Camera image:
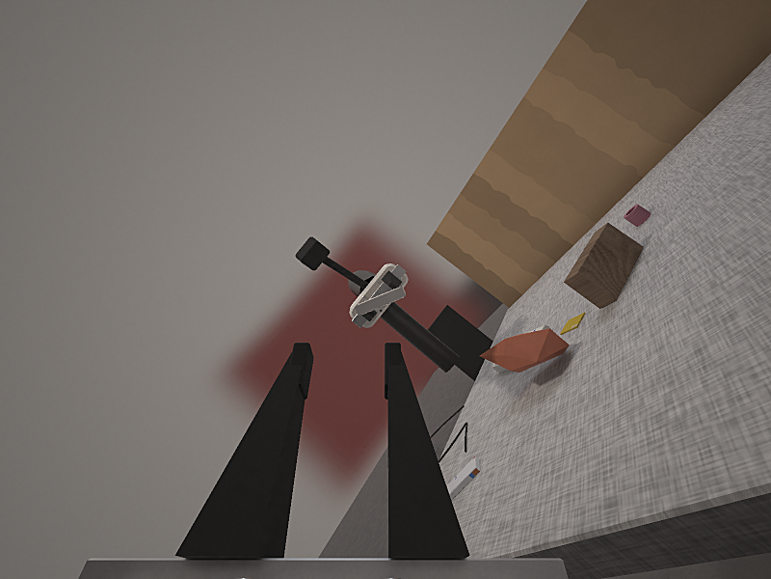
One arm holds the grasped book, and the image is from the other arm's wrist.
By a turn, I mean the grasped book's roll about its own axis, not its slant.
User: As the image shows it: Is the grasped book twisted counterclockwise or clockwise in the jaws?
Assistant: Clockwise
